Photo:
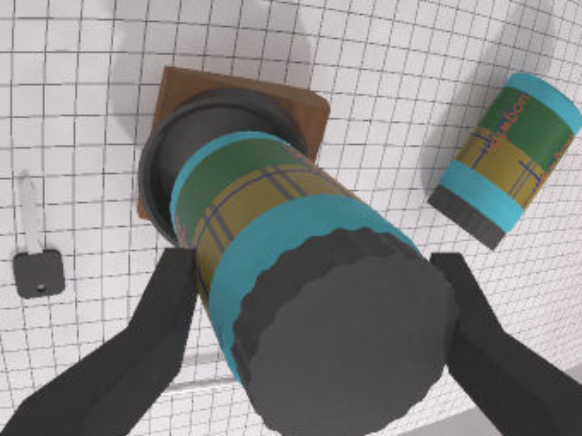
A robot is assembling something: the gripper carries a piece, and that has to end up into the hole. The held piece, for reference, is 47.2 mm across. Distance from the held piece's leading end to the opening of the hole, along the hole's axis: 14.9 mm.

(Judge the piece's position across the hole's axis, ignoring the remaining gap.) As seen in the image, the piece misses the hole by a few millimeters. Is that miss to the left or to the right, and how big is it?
To the right, 7.8 mm

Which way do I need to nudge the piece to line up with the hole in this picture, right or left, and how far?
Left, 7.8 mm

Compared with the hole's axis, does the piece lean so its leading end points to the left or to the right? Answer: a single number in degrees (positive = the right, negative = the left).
-19

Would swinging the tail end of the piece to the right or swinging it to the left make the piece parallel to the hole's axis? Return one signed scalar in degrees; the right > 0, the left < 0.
-19

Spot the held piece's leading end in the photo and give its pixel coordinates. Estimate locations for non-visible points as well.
(242, 201)

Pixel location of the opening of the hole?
(223, 184)

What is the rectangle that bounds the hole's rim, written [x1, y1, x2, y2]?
[148, 109, 299, 253]

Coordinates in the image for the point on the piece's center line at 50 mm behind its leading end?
(296, 273)

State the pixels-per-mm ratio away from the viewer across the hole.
2.7

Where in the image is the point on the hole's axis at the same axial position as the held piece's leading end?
(217, 200)

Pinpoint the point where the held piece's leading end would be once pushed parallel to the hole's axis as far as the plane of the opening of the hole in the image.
(246, 186)

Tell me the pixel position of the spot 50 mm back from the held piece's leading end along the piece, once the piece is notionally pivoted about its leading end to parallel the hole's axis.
(224, 277)
